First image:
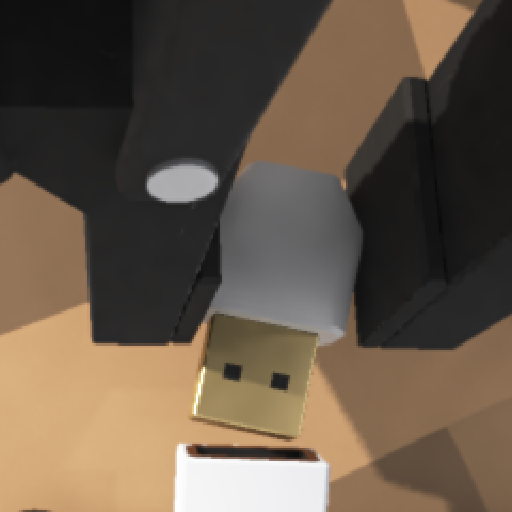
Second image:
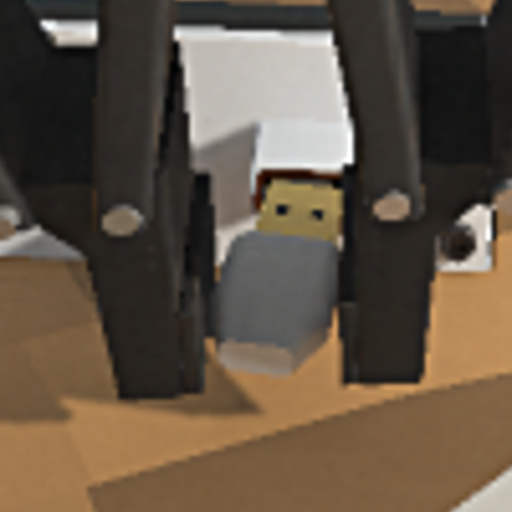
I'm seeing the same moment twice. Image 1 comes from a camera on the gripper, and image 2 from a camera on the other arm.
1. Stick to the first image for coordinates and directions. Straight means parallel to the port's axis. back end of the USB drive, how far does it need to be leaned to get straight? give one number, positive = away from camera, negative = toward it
-18.5°
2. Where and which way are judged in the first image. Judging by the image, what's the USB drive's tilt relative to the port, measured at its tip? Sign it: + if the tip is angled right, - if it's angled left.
-7.4°
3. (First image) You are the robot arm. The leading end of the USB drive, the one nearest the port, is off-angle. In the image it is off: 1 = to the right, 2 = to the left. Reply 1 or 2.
2
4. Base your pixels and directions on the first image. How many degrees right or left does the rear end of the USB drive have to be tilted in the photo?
7.4° left.
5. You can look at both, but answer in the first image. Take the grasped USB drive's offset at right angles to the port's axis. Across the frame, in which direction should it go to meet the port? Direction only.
right
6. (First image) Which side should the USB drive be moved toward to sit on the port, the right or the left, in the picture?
right
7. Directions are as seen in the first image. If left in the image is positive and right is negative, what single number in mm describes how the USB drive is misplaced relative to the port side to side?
+1.1 mm
